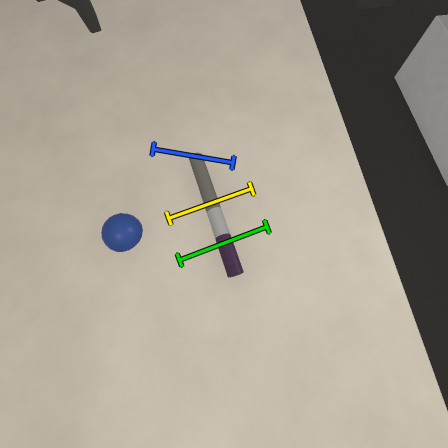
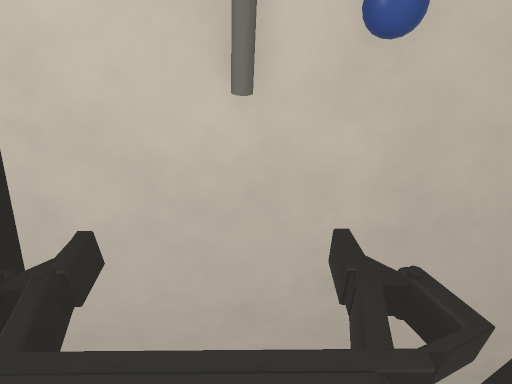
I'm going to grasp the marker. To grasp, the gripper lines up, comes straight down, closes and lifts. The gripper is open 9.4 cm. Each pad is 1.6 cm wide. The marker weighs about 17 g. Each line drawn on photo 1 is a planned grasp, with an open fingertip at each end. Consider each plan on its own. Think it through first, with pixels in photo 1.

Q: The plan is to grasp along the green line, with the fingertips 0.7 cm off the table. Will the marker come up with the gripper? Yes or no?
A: Open fingertips: (179, 260) and (266, 226)
Way in: clear.
The fingers overlap it by 0.9 cm from their tips.
Width at the pads: 1.6 cm
Once gripped, the pads press on it head-on.
Weight: about 17 g
Center of mass: (214, 211), 3.4 cm horizontally from the middle of where it's gripped
The pads can hold that.
Answer: Yes

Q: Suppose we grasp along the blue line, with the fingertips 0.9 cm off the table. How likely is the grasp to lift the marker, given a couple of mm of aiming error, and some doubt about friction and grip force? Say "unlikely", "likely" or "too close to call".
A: Open fingertips: (153, 149) and (232, 162)
Way in: clear.
The fingers overlap it by 0.7 cm from their tips.
They meet a corner or a slope.
That's too steep for friction to hold.
Answer: unlikely
